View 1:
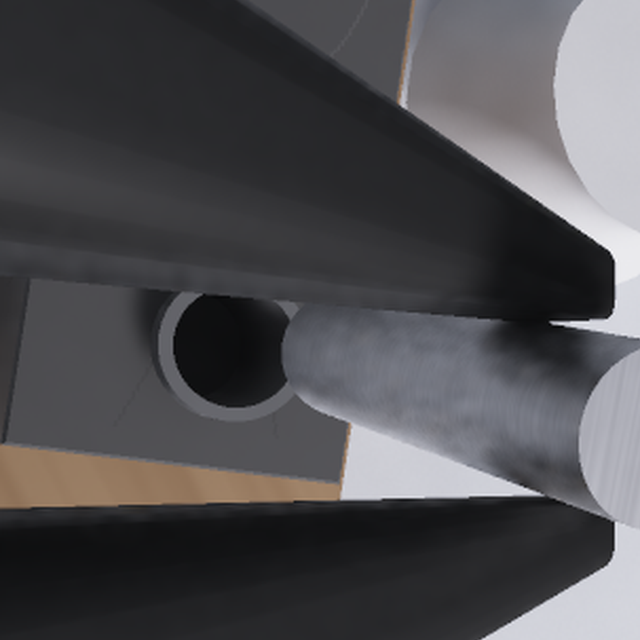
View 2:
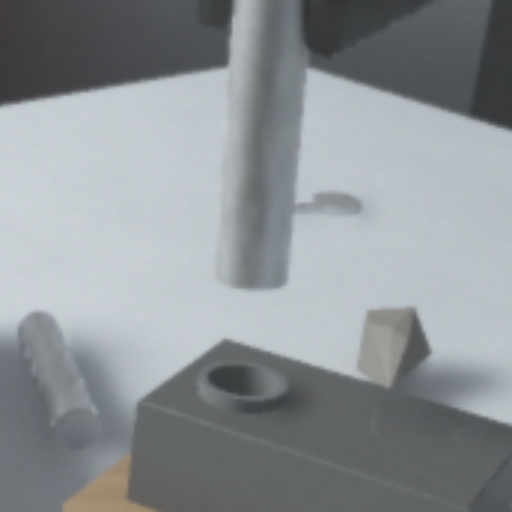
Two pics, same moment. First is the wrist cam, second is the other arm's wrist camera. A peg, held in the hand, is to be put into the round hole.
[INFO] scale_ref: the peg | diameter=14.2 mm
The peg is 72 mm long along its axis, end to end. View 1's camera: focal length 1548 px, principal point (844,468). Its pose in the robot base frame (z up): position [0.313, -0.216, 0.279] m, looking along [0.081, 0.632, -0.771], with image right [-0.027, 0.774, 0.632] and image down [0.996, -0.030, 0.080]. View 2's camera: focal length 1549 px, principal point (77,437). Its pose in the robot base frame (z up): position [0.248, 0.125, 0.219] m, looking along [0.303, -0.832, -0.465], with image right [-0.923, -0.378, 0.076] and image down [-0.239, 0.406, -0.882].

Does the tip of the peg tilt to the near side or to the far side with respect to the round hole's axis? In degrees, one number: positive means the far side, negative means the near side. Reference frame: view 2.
-4

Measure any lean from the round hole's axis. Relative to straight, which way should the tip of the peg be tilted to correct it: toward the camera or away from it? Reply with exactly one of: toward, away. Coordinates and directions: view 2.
away

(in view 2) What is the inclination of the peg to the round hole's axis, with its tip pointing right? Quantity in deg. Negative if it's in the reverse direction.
3

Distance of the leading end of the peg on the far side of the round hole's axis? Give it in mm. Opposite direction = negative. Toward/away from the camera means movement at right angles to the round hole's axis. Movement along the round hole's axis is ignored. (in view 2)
-4.2

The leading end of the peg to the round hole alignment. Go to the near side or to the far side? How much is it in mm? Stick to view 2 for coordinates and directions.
4.2 mm to the far side
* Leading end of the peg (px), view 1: (346,353)
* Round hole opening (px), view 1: (236,347)
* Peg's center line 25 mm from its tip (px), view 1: (430,376)
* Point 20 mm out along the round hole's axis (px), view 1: (295,350)
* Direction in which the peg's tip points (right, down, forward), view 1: [-0.59, -0.15, 0.79]
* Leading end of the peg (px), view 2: (251,279)
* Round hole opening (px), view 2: (243,380)
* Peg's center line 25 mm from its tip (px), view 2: (261,151)
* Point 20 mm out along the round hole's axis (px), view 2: (255,288)
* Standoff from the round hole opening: 23.6 mm
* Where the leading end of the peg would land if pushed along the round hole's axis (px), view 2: (236,388)
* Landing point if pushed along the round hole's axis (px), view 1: (273,349)

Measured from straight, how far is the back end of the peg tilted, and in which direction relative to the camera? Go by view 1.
3°, toward the camera

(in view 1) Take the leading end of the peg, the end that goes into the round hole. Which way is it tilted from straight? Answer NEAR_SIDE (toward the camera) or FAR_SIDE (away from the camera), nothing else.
FAR_SIDE

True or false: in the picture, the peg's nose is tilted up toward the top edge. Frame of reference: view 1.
True

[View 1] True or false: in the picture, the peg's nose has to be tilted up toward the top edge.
False
